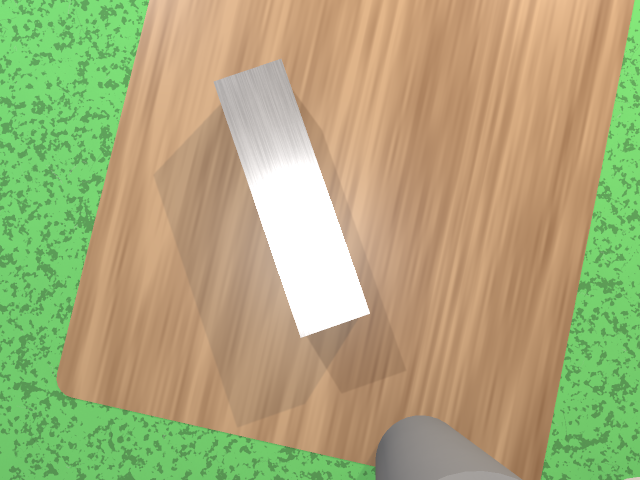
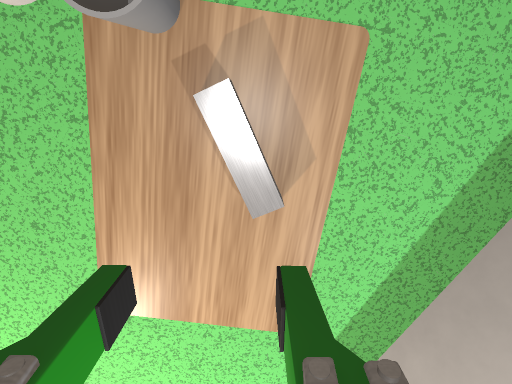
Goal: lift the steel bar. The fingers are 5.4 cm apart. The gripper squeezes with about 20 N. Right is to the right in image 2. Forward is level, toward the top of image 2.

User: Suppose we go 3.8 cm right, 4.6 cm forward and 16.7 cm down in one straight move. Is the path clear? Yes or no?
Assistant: Yes
